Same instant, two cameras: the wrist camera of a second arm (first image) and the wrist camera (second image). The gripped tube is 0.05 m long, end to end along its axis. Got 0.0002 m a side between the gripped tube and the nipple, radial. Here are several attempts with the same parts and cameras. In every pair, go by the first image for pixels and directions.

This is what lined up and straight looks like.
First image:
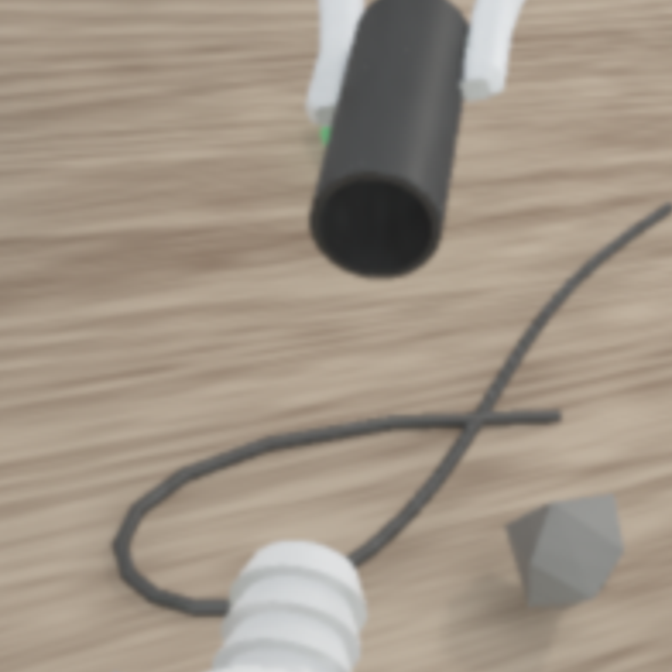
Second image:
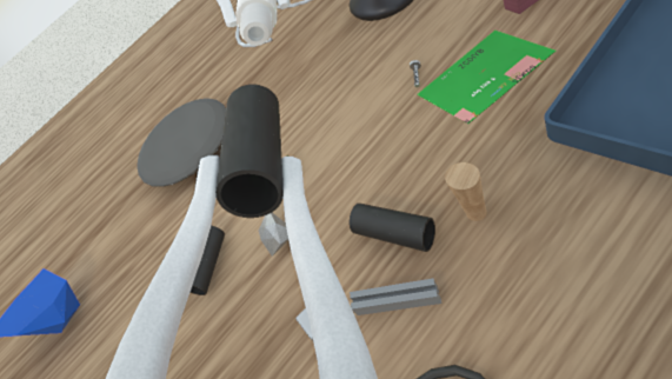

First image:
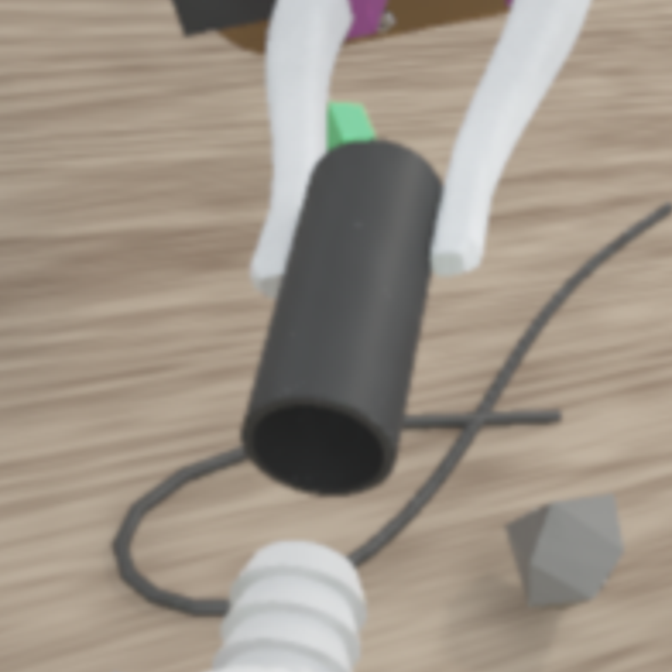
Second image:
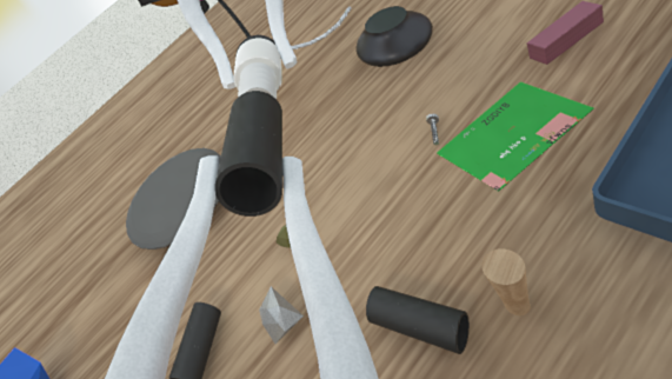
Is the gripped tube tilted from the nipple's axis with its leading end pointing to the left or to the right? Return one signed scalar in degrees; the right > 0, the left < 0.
-1
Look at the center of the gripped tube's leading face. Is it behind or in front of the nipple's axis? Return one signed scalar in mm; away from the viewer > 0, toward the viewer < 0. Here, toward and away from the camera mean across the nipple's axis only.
-3.8
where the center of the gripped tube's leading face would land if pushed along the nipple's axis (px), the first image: (295, 555)
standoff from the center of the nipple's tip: 17.9 mm

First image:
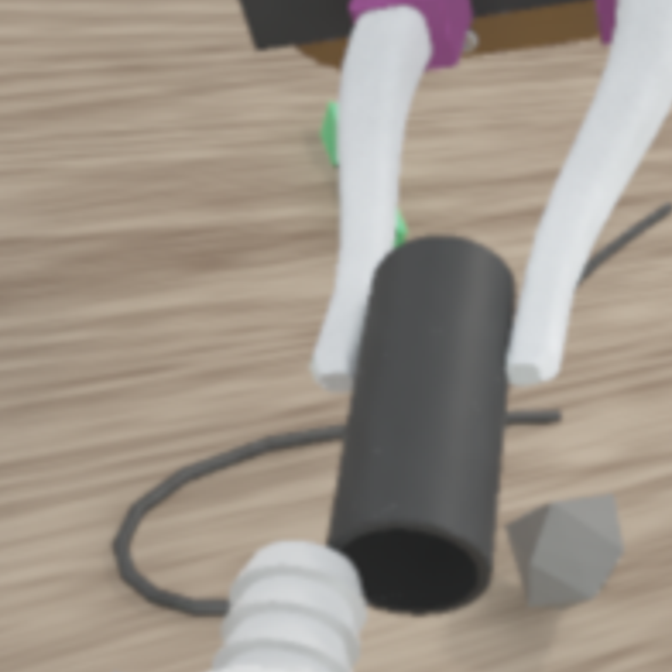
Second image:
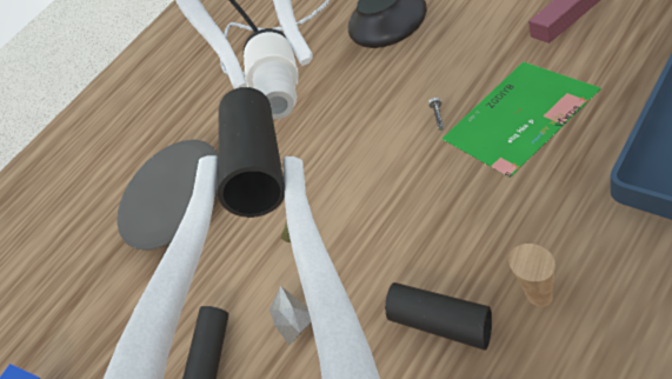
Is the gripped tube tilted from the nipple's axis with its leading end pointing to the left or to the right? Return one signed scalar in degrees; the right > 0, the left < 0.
1
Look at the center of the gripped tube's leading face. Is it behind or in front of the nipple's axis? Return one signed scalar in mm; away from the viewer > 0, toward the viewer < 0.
-3.7
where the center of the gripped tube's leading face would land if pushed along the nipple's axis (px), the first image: (406, 575)
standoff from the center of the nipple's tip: 0.6 mm

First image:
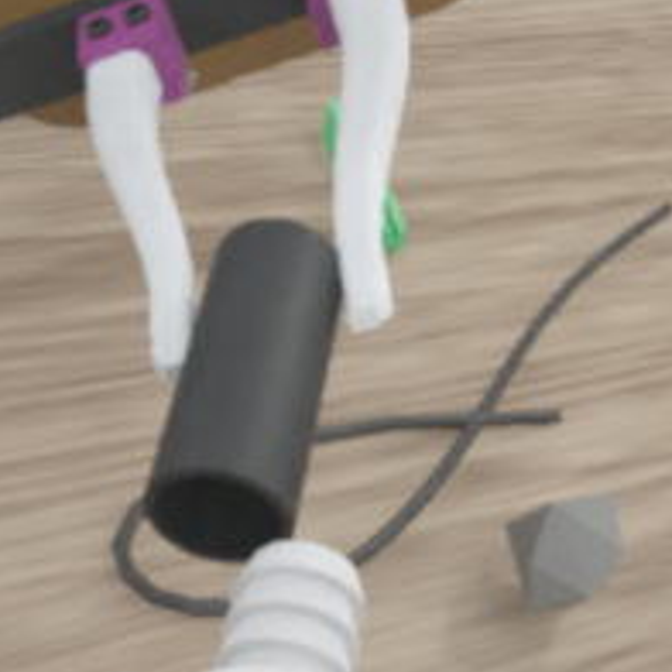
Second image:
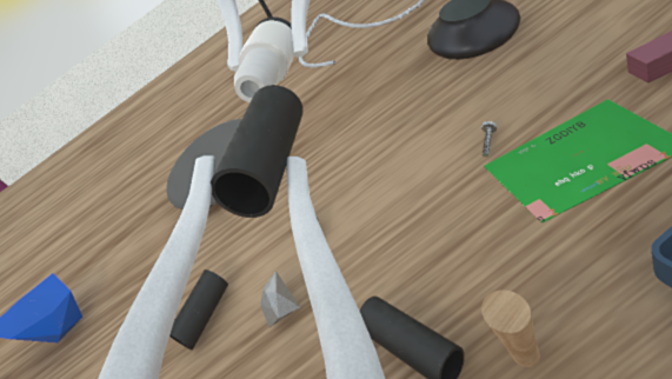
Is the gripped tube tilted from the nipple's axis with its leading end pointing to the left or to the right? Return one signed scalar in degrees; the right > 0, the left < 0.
0
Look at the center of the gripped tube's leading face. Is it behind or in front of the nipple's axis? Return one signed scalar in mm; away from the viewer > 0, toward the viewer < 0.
6.3
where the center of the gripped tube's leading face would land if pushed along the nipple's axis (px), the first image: (202, 579)
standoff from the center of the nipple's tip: 10.4 mm

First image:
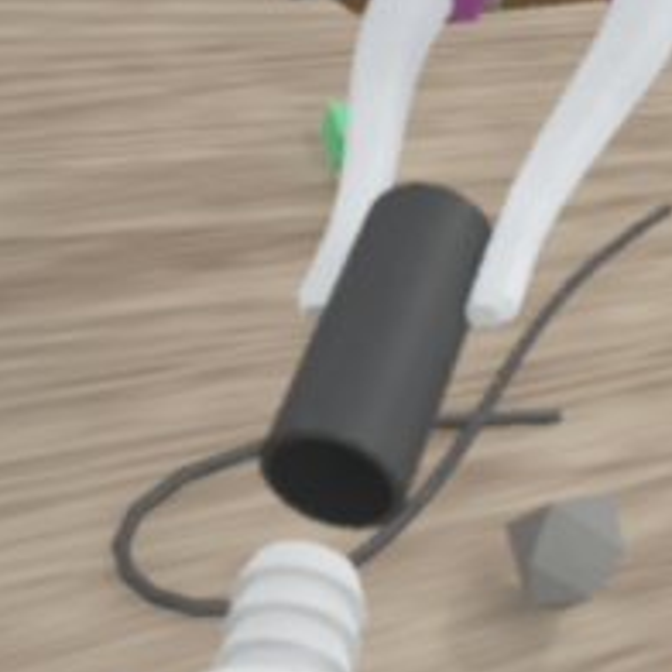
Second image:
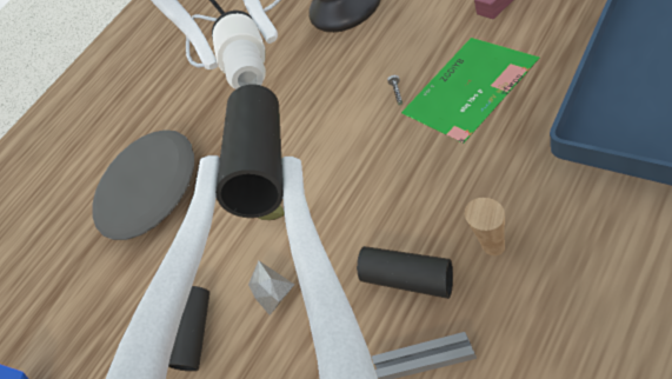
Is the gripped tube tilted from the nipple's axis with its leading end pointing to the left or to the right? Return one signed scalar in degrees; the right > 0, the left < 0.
-9
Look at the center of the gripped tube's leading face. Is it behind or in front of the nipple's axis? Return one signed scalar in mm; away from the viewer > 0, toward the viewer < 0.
1.9
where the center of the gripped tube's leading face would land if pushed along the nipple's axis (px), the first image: (310, 584)
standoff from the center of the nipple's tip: 17.4 mm
